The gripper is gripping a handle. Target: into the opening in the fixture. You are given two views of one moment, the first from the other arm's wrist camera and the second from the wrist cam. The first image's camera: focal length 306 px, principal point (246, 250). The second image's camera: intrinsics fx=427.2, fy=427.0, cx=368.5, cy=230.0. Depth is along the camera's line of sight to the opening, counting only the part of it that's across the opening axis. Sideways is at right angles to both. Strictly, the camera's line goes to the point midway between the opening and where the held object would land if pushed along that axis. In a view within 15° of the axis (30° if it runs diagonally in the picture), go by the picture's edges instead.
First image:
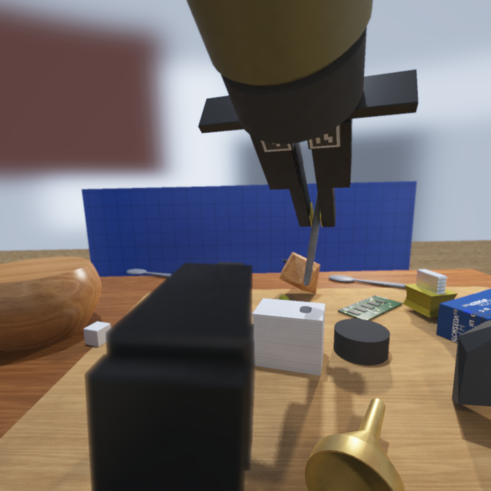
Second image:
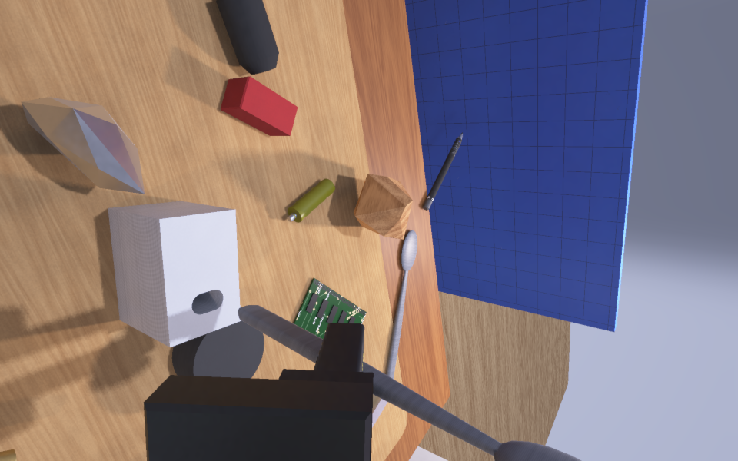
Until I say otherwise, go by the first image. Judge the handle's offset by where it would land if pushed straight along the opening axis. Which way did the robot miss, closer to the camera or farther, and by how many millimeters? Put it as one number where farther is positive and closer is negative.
+4.5 mm

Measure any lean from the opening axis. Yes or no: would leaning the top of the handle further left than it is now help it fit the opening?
yes

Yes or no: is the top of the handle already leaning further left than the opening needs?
no
